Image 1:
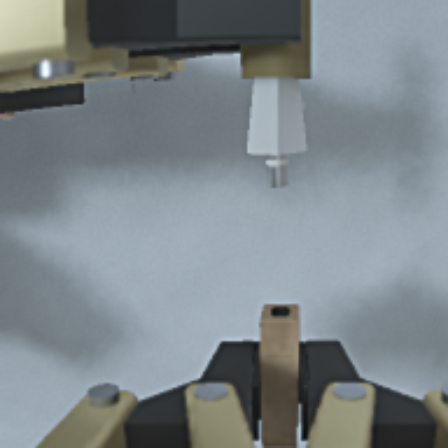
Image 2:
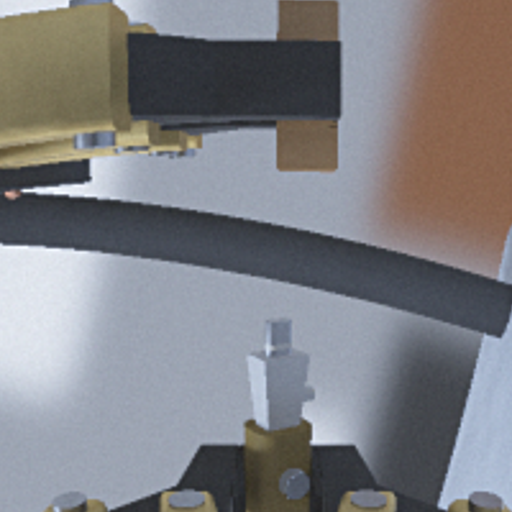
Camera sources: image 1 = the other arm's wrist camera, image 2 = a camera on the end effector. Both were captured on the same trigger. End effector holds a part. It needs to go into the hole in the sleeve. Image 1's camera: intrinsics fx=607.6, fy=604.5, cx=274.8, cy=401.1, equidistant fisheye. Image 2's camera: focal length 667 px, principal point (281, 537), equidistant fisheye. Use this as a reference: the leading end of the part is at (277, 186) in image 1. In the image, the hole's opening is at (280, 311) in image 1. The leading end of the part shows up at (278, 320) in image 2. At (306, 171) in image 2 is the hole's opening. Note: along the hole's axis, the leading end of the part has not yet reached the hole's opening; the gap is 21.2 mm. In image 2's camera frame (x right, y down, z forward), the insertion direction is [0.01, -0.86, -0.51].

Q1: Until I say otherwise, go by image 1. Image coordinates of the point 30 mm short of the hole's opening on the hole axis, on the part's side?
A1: (279, 125)
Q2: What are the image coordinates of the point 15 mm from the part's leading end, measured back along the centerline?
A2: (276, 84)
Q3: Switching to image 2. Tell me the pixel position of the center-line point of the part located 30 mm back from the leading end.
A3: (277, 506)
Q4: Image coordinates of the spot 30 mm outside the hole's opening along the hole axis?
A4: (302, 378)
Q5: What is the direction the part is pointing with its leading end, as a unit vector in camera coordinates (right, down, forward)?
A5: [0.01, -0.86, -0.51]
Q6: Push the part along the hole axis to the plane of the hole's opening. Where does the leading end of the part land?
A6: (279, 171)
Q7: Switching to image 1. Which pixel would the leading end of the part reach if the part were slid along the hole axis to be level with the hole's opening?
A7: (278, 319)
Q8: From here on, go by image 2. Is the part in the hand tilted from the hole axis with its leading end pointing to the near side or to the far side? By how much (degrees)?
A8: 0.0 deg
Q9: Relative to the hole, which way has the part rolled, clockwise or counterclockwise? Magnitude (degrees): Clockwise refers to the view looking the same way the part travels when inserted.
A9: Clockwise, 30.8 deg
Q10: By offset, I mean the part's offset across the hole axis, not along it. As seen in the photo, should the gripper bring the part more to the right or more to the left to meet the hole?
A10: It should bring it more to the right.
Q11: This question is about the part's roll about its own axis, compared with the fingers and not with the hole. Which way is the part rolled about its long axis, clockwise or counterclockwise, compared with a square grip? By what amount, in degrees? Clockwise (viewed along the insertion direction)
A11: Clockwise, 30.8 deg
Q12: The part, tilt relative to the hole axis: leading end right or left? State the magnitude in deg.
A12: Right, 0.2 deg
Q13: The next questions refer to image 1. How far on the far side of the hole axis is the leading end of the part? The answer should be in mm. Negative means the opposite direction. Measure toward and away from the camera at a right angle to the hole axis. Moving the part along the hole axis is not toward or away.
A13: -3.6
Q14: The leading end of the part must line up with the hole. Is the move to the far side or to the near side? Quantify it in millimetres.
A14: Far side, 3.6 mm
